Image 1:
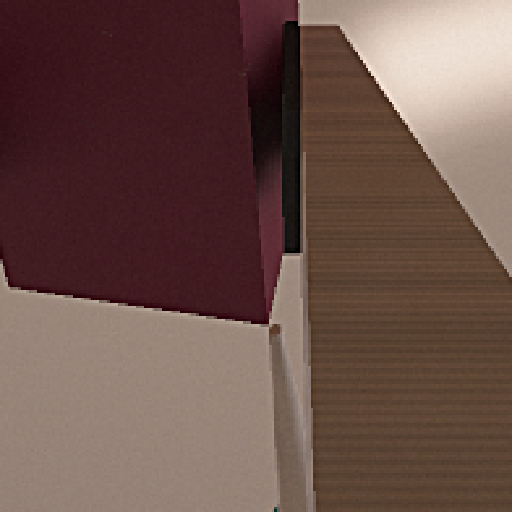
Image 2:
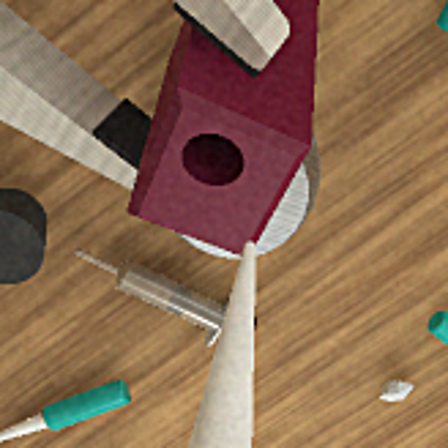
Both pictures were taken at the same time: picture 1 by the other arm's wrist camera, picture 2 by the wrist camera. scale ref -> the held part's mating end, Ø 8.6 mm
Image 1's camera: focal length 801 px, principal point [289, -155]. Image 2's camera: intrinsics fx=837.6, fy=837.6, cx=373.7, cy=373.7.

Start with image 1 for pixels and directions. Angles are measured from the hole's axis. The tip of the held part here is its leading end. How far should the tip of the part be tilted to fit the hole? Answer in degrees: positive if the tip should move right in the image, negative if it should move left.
+2°
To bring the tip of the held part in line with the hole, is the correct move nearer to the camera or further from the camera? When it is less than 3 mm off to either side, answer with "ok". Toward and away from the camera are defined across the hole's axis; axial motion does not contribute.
Nearer
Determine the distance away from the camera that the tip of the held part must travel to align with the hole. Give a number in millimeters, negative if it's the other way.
-4.7
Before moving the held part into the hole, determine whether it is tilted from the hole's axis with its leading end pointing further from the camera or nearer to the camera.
Further
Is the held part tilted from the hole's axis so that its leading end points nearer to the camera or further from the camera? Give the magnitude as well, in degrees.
Further, 3°
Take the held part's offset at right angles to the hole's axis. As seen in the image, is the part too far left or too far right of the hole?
Too far right
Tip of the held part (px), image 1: [275, 329]
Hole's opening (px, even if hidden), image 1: [207, 243]
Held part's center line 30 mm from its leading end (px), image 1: [295, 464]
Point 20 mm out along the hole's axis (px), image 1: [221, 351]
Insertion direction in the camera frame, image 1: [-0.05, -0.90, -0.43]
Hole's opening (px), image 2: [213, 160]
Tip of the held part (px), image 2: [250, 246]
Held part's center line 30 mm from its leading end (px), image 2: [229, 387]
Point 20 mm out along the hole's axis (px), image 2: [199, 234]
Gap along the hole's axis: 24.7 mm
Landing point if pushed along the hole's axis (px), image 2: [261, 152]
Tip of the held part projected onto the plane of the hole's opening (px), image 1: [264, 201]
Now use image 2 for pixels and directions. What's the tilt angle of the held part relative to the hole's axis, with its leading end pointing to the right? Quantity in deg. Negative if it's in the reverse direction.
+1
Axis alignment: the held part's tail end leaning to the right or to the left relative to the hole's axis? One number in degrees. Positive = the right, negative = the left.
-1
